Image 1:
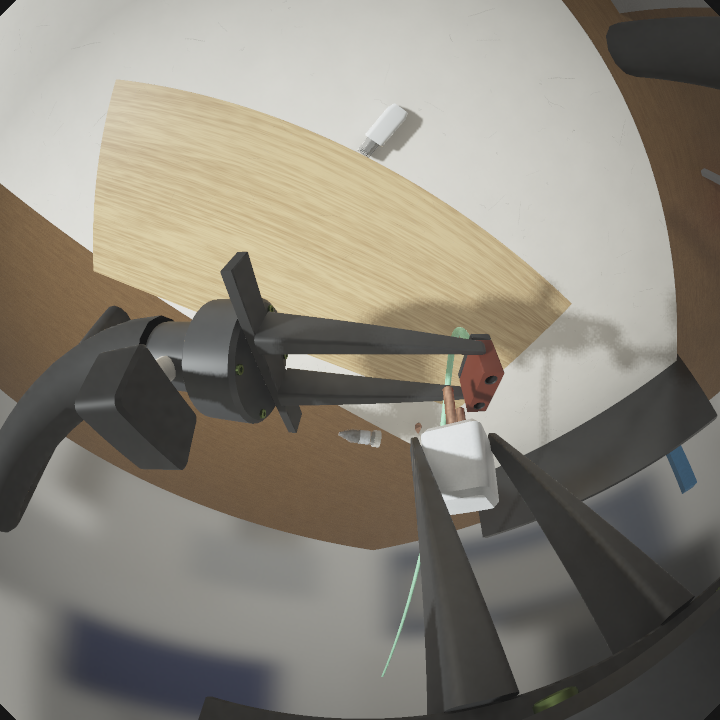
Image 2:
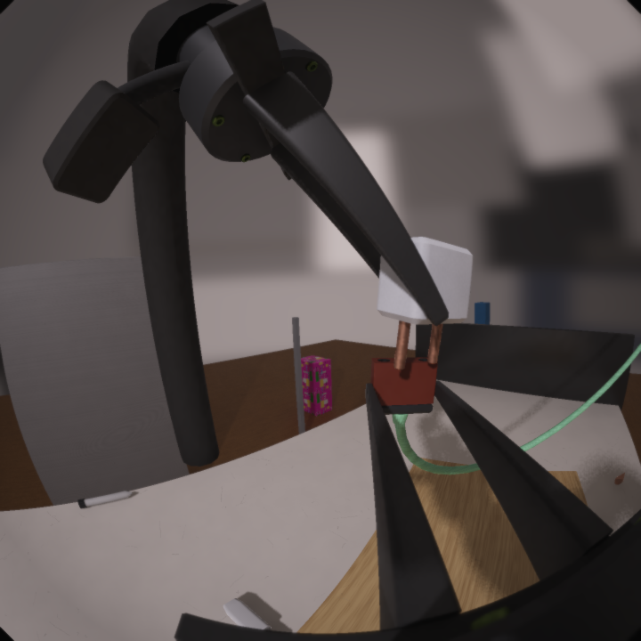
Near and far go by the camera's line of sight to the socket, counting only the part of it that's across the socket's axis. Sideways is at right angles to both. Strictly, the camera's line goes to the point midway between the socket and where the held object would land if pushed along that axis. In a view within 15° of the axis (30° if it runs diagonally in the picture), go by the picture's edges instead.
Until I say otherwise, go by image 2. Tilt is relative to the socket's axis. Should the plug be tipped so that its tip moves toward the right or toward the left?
Its tip should move toward the right.
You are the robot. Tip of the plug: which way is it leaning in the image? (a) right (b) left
b
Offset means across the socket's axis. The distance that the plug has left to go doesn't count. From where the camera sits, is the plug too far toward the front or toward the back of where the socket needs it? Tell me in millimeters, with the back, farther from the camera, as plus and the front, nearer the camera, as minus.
-14 mm
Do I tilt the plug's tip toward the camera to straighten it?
Yes.
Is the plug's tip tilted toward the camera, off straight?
No.
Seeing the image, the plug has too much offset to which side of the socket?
The right
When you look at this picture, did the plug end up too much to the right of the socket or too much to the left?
right
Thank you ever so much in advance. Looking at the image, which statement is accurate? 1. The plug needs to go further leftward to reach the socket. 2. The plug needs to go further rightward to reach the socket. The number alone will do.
1
